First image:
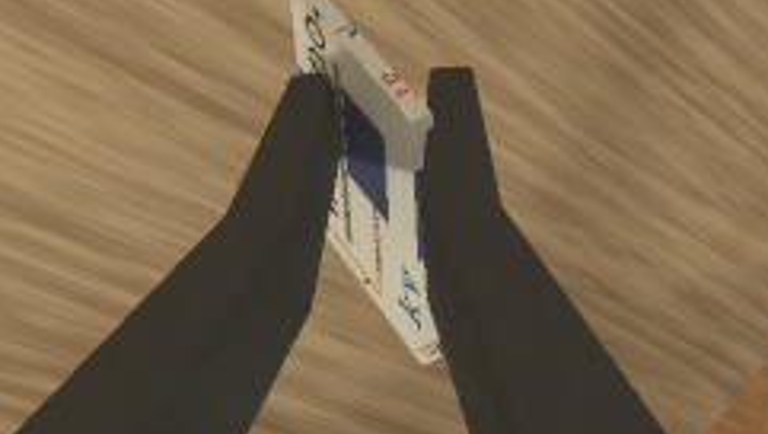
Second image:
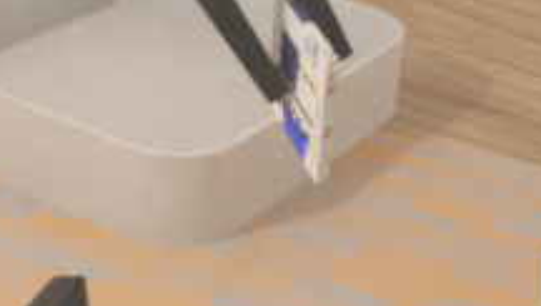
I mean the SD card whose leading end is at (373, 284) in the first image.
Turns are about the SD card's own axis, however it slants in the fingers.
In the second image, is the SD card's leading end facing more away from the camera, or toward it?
toward
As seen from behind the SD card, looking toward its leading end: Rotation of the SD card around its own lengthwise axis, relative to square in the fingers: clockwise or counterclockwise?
counterclockwise
